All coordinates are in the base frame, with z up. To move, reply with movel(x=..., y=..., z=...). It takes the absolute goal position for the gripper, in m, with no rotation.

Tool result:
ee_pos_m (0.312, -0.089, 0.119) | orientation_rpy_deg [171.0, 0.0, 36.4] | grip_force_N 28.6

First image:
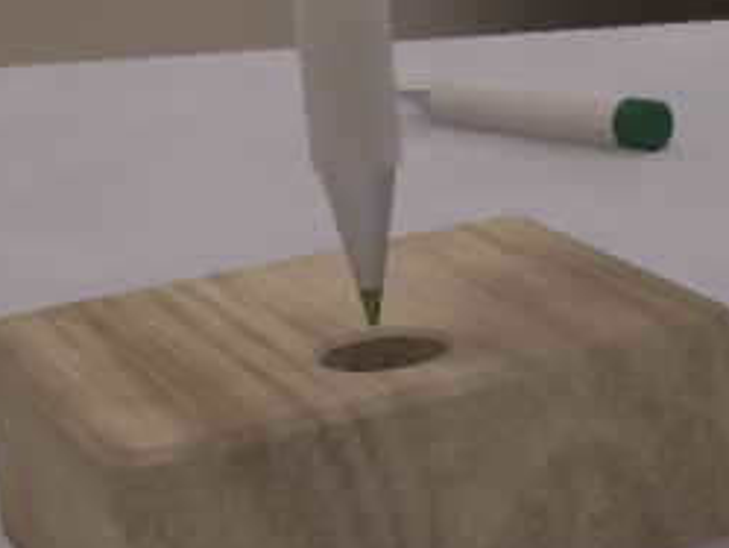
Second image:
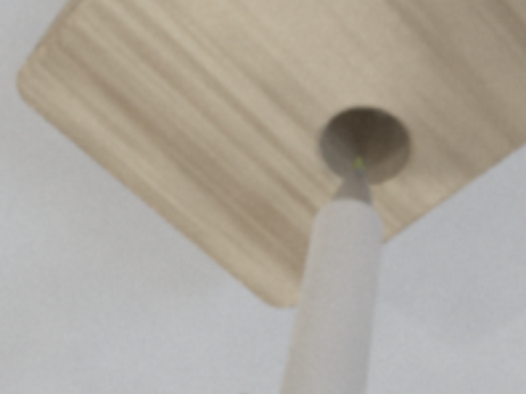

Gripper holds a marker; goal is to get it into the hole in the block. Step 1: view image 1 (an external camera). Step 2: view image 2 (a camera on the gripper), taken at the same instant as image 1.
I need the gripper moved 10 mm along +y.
movel(x=0.312, y=-0.079, z=0.119)

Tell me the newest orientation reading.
[171.0, 0.0, 36.4]

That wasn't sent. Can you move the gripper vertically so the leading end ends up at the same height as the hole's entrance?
movel(x=0.312, y=-0.089, z=0.115)
